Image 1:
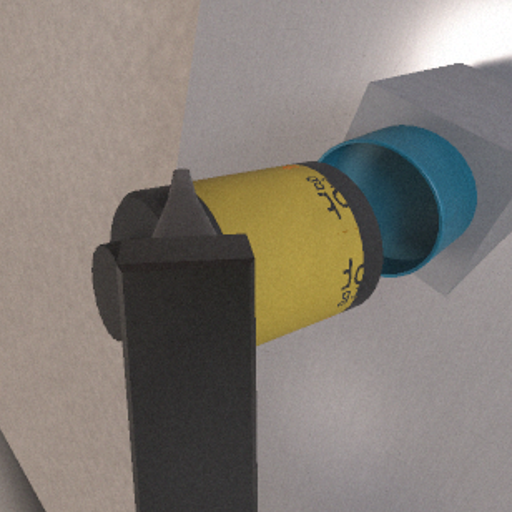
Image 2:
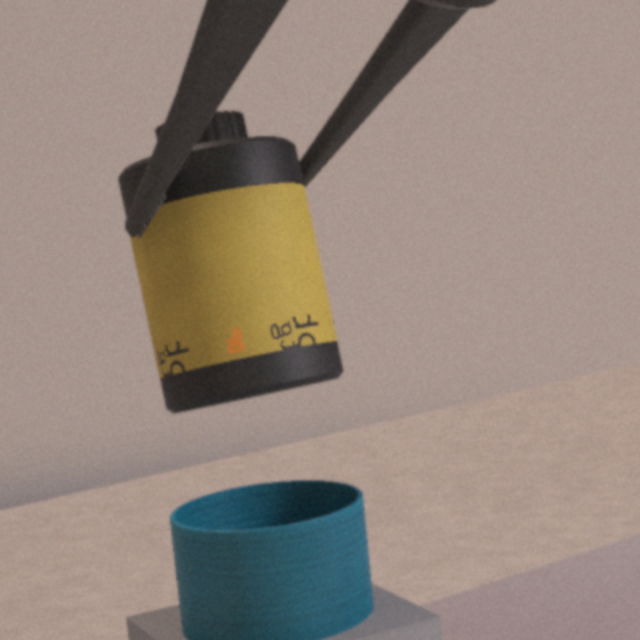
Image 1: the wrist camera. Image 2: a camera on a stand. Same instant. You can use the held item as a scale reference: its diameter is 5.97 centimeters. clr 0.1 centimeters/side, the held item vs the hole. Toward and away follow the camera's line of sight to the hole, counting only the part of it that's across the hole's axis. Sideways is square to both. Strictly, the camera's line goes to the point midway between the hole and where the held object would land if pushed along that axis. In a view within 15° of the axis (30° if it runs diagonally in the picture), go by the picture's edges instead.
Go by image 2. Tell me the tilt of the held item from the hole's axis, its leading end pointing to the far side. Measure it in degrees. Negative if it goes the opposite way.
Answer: -10

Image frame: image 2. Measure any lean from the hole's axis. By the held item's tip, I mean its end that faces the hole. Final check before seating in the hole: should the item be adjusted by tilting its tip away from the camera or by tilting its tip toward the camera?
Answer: It should be adjusted by tilting its tip 10° away from the camera.

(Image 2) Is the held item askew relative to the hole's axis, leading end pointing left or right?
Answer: Right

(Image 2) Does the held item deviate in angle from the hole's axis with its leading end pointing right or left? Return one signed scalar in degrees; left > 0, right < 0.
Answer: -6
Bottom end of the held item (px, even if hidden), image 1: (323, 233)
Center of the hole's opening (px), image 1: (368, 208)
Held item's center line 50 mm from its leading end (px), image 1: (223, 260)
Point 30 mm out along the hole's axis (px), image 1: (332, 228)
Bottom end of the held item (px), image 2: (257, 395)
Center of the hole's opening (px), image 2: (267, 503)
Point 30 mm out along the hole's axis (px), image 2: (258, 416)
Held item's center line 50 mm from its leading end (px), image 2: (226, 249)
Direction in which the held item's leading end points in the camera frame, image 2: [0.21, 0.98, -0.03]
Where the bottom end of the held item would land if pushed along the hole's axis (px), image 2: (268, 503)
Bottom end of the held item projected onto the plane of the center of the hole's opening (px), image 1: (368, 208)
